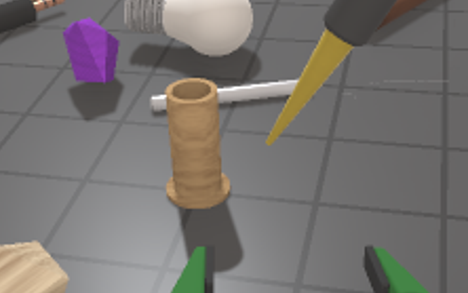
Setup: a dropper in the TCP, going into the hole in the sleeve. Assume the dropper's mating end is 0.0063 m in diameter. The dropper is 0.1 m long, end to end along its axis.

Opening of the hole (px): [191, 90]
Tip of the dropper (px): [268, 143]
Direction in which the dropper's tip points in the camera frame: [-0.48, 0.75, 0.46]
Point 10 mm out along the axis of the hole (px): [188, 50]
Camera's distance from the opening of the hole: 18.7 cm
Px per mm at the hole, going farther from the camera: 2.1
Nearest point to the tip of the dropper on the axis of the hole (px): [190, 80]
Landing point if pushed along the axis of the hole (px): [268, 154]

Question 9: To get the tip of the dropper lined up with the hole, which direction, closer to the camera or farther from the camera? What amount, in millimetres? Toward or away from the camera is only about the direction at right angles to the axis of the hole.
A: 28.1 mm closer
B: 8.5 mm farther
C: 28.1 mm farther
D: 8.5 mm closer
C

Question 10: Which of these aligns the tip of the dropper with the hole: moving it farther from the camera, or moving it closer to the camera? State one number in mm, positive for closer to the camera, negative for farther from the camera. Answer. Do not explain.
-28.1

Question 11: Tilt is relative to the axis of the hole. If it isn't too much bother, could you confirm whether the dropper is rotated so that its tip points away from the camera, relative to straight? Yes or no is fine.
No

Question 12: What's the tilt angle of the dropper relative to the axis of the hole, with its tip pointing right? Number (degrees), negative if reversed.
-32

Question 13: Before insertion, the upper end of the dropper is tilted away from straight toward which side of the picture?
Right
